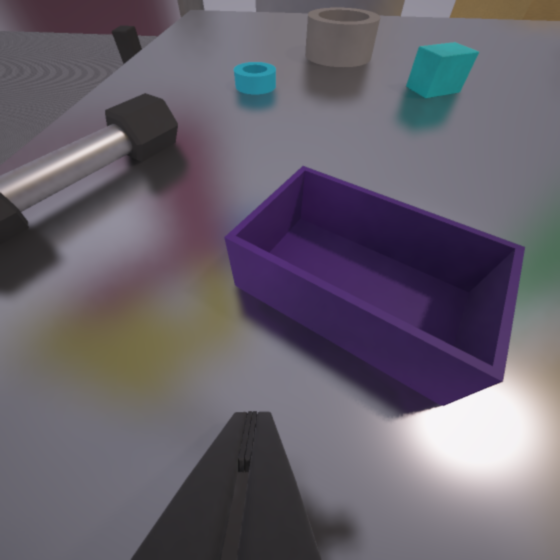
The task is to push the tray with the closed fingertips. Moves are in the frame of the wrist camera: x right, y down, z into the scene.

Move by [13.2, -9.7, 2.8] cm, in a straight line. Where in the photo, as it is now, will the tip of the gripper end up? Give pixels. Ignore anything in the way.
[507, 205]

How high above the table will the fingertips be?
5.0 cm

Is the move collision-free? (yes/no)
no

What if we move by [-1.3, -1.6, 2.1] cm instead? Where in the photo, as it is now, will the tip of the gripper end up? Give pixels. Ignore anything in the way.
[231, 362]

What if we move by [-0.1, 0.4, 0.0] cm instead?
[249, 424]

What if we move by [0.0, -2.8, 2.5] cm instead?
[257, 338]
